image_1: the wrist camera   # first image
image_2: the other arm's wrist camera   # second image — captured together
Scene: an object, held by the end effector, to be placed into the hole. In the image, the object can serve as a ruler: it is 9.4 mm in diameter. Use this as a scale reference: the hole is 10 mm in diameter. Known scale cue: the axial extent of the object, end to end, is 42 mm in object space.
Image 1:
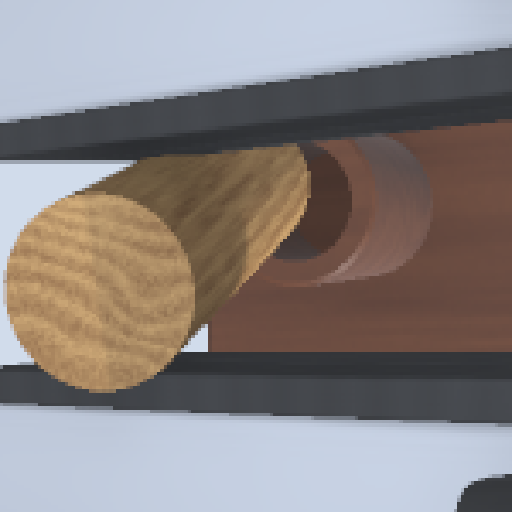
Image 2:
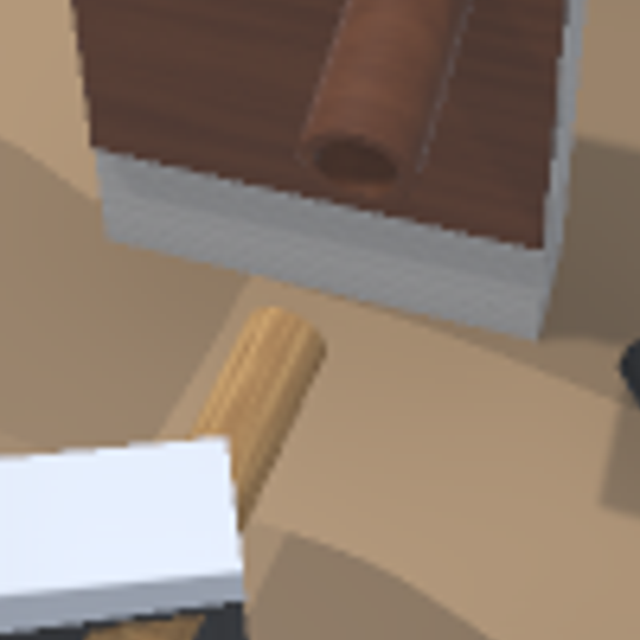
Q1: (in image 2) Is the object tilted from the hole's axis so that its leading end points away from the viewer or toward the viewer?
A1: away
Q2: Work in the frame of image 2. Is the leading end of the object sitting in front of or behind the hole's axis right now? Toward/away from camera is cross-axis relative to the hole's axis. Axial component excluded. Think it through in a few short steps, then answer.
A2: Image 2: leading end at (285, 338), hole at (356, 167)
Image 1: leading end at (245, 183), hole at (294, 200)
Let g be the gap along the axis, d the offset away from image 2's camera, and s the offset to the right in image 2
s ≈ -1.8 mm
In image 2 it looks 19.7 mm out along the axis: 0.84 g + 0.54 d = 19.7
In image 1 it looks -1.0 mm across the axis (down is positive): -1.0 d - 0.06 s = -1.0
Solving: g = 22.7 mm, d = 1.1 mm
Answer: behind
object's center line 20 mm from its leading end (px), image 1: (189, 224)
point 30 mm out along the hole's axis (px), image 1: (189, 194)
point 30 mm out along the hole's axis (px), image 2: (284, 398)
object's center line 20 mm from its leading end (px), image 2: (214, 484)
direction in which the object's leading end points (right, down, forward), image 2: [0.35, -0.57, 0.74]
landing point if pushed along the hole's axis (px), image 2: (340, 167)
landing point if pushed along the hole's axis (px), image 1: (315, 189)
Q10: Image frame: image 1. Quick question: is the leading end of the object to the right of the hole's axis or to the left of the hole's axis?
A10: right
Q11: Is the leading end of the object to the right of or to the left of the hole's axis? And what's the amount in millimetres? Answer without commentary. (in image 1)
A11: 1.9 mm right
